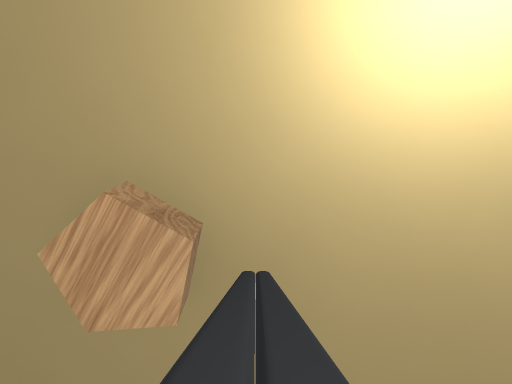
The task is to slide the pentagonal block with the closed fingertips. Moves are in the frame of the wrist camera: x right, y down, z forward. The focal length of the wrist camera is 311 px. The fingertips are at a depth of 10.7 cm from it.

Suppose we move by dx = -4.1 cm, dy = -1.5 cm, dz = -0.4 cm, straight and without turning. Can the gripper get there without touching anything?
No.

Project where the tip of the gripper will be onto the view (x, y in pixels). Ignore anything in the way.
(133, 237)

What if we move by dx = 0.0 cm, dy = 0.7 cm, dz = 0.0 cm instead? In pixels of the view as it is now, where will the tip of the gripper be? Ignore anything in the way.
(255, 300)
